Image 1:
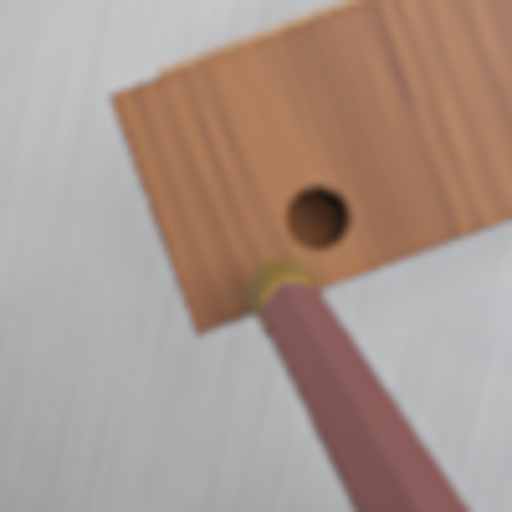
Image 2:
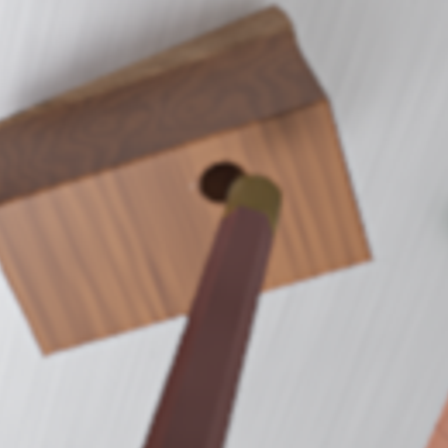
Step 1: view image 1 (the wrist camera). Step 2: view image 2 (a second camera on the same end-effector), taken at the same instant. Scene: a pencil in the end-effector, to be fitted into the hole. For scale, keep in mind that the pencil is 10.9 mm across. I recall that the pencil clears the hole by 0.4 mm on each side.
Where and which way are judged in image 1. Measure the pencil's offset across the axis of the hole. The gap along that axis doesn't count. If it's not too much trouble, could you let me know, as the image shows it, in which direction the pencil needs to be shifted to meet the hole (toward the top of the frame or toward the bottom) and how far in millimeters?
Toward the top of the frame, 8 mm

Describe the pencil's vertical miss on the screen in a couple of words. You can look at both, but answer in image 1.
Too far down

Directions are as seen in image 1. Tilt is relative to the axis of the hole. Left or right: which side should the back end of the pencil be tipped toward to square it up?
Left

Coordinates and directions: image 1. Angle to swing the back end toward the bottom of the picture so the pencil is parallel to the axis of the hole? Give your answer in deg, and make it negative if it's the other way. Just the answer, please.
-1
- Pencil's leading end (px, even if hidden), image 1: (280, 288)
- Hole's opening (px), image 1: (318, 218)
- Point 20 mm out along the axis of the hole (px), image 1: (300, 241)
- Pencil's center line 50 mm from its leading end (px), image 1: (337, 387)
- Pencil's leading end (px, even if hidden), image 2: (257, 195)
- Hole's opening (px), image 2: (223, 183)
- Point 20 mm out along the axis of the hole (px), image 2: (237, 230)
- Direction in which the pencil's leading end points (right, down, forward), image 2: [0.31, -0.39, 0.87]
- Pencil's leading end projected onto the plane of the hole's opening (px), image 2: (241, 152)
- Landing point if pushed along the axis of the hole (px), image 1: (298, 262)

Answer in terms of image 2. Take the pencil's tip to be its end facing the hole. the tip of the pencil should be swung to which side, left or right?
left

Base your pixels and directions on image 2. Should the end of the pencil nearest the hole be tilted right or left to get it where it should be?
left
